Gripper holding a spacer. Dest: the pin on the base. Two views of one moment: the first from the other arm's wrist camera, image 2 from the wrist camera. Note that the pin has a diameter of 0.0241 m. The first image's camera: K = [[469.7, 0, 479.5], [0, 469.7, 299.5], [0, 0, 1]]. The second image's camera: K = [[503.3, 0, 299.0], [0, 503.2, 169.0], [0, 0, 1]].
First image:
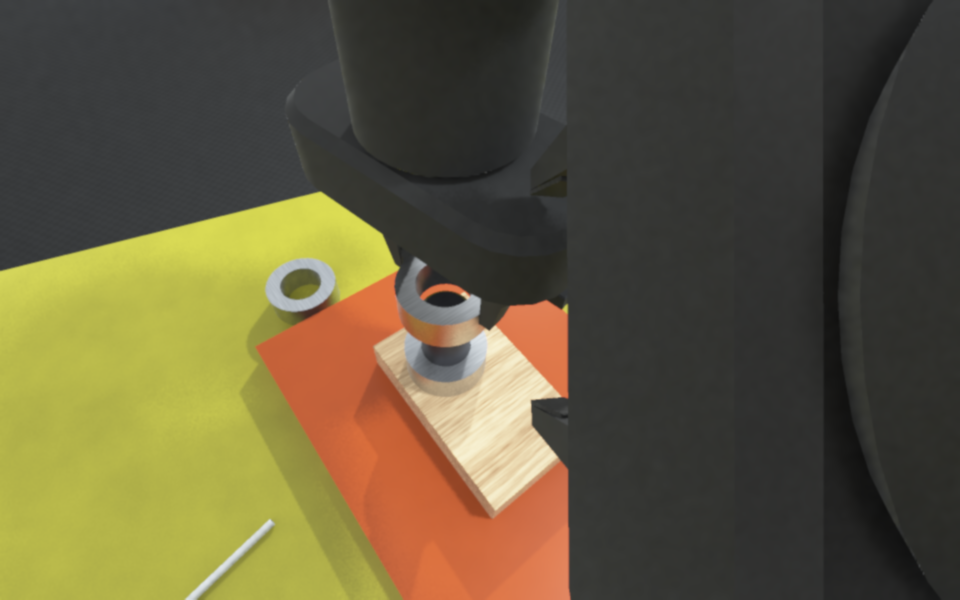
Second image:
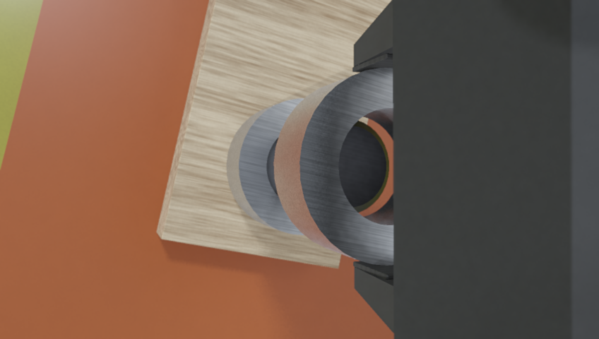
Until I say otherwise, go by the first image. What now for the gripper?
It's lined up and straight, so slide it straight on.
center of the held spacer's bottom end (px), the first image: x=445, y=306
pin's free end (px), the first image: x=445, y=309
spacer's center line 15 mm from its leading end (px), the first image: x=445, y=285
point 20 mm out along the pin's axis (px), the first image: x=445, y=282
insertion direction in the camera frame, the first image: [-0.05, 0.58, 0.81]
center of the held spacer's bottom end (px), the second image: x=355, y=166
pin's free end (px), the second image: x=350, y=166
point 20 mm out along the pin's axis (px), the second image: x=393, y=166
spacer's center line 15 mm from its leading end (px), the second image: x=387, y=166
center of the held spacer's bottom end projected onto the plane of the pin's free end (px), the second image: x=350, y=166
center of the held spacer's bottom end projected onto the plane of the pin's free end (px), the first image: x=445, y=309

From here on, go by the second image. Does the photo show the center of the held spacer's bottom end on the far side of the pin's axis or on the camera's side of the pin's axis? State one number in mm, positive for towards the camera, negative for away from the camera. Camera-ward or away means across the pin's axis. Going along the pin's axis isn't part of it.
0
